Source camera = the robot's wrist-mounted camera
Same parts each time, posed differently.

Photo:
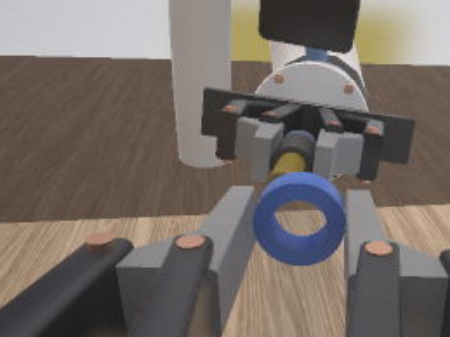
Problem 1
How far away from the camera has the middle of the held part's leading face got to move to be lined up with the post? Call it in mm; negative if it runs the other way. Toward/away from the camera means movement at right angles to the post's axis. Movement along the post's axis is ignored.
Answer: -0.8
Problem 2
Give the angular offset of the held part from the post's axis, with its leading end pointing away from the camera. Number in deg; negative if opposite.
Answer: -6

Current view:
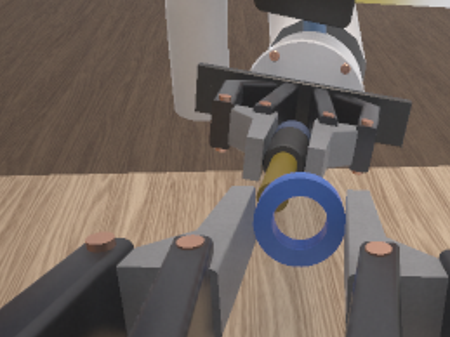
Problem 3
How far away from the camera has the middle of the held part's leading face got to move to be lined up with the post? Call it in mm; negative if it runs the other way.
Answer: 3.5
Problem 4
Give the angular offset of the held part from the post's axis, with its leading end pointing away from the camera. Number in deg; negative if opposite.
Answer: 10

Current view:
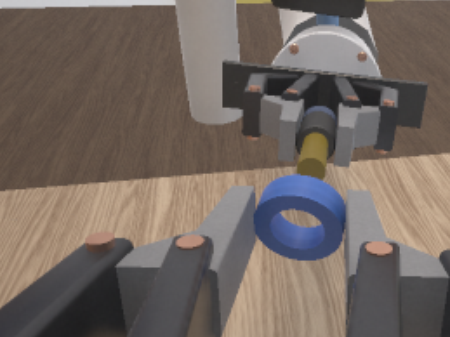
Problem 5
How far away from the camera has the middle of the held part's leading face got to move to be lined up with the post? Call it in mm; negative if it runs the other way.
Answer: 0.1
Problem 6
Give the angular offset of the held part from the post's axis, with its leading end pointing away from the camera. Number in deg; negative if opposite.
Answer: -19

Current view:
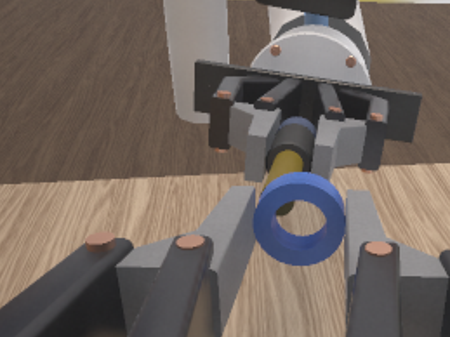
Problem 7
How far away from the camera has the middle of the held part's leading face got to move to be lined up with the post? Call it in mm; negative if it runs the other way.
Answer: -0.8
